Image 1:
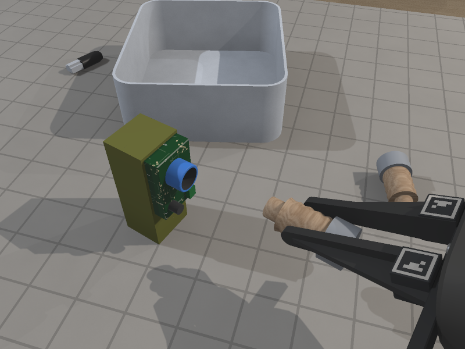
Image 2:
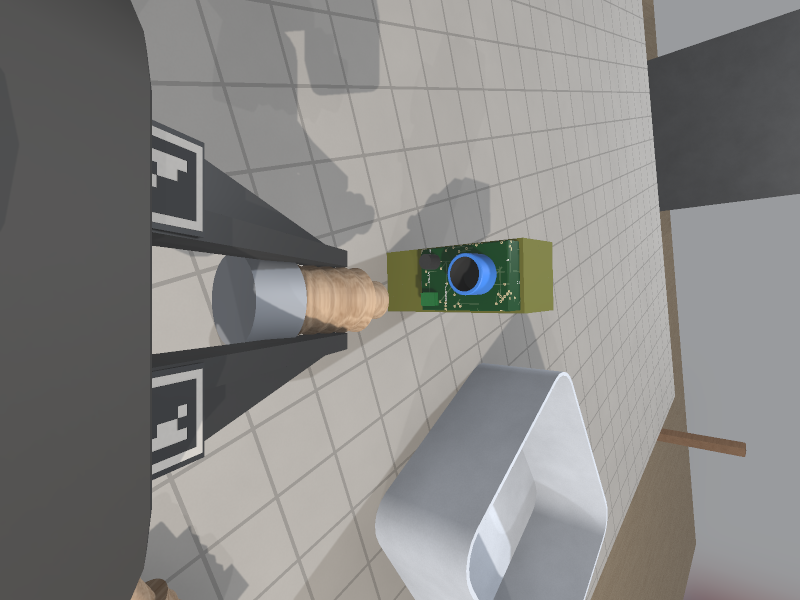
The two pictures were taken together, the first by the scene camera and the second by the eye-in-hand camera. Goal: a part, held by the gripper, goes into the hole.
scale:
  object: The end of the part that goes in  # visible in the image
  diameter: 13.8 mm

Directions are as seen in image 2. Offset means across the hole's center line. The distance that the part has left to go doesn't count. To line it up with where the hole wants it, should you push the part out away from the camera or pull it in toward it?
Pull in
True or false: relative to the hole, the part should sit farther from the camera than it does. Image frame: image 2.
False
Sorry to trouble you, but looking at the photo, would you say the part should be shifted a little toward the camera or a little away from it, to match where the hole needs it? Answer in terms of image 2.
toward
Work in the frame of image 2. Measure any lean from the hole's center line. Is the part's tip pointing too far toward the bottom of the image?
Yes
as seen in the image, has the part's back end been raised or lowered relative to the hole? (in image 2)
it's been raised.
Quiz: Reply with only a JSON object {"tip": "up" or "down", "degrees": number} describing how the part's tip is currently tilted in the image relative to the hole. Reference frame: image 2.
{"tip": "down", "degrees": 2}
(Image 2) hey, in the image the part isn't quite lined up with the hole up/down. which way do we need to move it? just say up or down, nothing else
up
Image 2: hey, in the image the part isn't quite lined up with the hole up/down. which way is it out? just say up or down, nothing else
down
